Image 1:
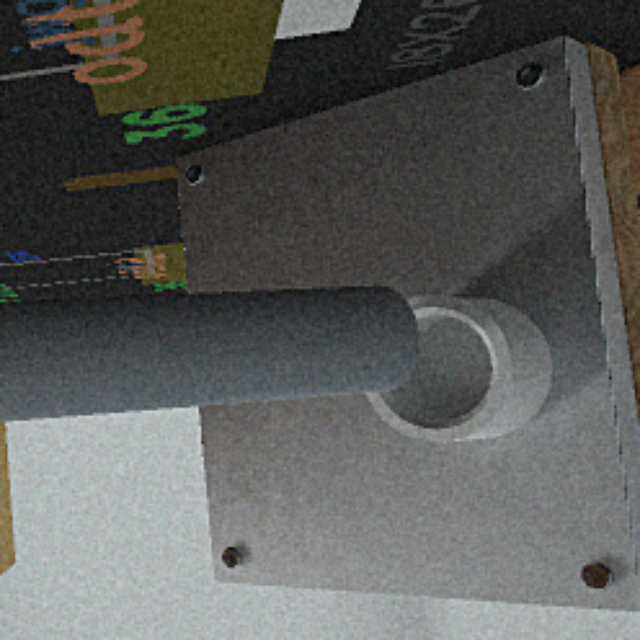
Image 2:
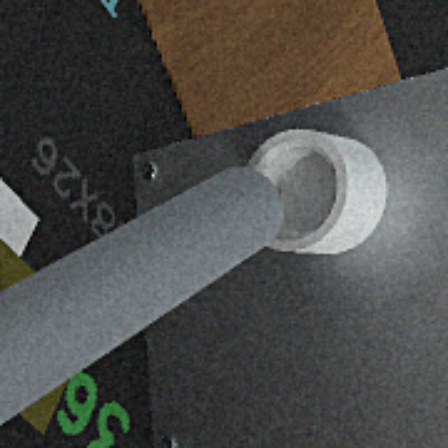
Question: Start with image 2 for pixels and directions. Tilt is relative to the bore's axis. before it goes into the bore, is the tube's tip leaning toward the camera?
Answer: no
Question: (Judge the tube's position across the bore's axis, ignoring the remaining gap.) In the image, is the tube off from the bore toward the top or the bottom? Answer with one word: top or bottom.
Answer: bottom
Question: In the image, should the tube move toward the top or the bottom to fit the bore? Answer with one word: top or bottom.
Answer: top
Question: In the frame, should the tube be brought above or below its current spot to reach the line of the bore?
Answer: Above
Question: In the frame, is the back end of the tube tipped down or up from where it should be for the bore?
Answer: down
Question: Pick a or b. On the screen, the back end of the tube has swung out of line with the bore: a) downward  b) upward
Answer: a
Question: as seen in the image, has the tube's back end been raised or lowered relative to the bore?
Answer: it's been lowered.
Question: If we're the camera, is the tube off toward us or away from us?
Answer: away from us
